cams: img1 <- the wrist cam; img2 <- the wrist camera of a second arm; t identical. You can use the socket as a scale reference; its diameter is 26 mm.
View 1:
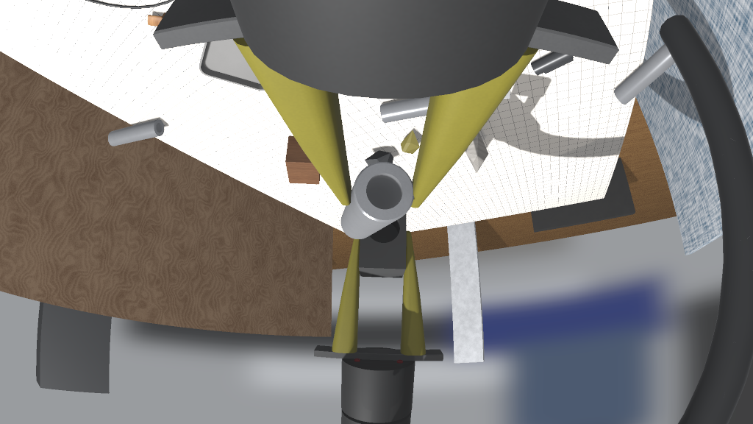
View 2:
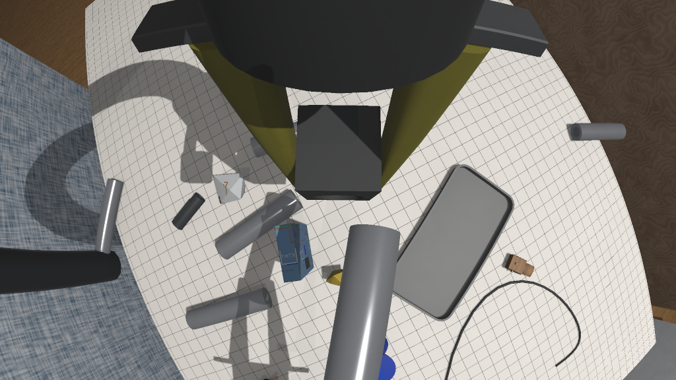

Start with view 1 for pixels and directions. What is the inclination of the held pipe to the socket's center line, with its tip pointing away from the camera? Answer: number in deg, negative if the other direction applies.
13
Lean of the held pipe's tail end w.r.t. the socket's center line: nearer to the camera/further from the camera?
nearer
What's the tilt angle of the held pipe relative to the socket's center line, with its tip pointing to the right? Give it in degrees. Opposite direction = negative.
-8
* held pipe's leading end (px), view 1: [358, 221]
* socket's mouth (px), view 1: [383, 226]
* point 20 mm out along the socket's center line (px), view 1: [384, 218]
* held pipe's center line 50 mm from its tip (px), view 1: [366, 212]
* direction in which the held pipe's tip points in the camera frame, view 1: [-0.15, 0.14, 0.98]
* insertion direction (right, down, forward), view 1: [0.00, 0.36, 0.93]
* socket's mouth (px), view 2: [338, 197]
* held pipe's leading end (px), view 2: [375, 231]
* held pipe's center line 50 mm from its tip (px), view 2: [359, 330]
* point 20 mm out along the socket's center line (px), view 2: [337, 236]
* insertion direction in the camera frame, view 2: [0.01, -0.99, 0.11]
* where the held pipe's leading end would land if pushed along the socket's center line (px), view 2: [375, 197]
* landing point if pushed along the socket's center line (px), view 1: [359, 229]
